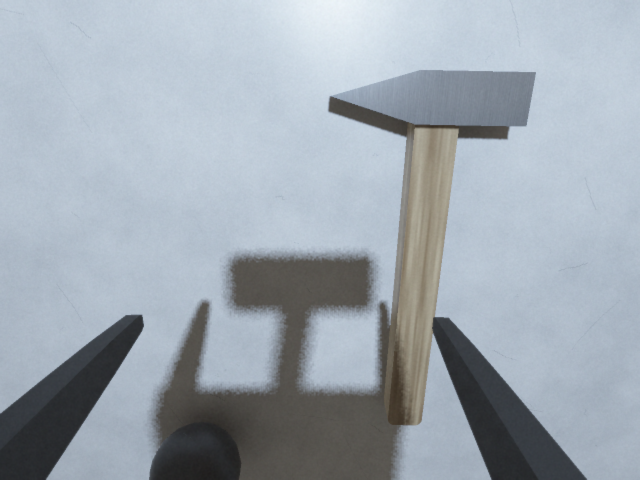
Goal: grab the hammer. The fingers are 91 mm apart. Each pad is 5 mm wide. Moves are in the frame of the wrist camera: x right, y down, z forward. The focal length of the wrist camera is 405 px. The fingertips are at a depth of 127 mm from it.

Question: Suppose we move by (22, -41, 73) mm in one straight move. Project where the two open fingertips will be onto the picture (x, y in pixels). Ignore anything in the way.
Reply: (251, 208) and (435, 209)

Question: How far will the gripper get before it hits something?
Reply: All the way
